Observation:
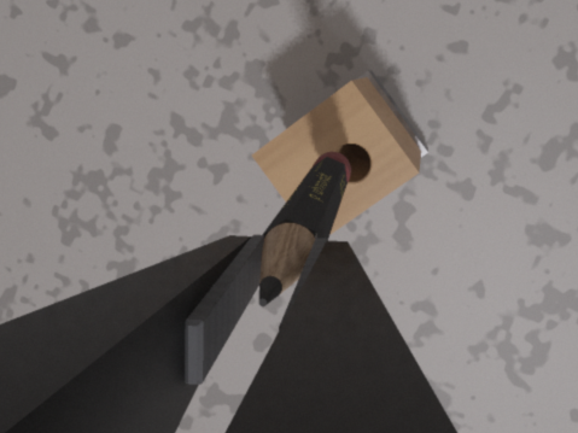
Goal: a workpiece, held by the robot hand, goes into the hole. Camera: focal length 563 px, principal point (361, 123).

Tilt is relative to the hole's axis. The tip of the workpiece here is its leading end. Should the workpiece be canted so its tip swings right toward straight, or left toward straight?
Right
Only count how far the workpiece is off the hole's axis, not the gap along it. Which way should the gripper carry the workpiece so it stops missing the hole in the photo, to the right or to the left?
It should carry it to the right.
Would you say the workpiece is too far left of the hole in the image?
Yes
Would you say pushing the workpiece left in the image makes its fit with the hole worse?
Yes
